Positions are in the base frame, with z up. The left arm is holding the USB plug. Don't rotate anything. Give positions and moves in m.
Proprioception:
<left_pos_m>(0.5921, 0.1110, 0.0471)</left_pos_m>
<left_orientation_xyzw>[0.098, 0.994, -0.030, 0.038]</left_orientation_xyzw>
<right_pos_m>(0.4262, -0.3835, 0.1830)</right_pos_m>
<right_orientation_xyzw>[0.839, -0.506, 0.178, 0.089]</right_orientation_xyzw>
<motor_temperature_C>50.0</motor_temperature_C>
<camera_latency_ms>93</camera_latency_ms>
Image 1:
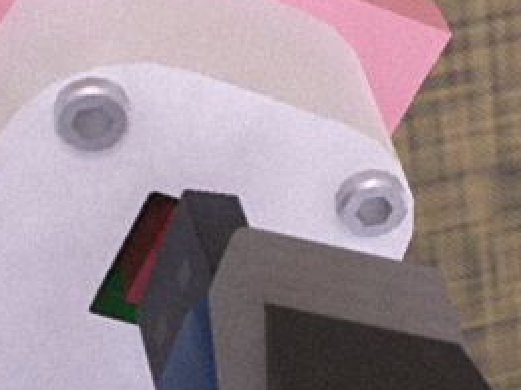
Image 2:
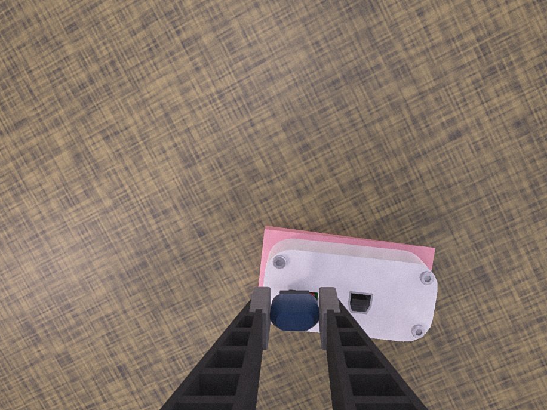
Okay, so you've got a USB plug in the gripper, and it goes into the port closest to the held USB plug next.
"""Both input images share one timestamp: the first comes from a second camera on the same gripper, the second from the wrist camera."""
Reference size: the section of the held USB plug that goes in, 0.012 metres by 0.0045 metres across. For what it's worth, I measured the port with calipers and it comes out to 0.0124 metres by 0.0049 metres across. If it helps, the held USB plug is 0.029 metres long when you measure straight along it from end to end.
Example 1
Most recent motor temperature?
50.0 C
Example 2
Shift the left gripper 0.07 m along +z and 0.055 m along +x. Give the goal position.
(0.6471, 0.1110, 0.1171)
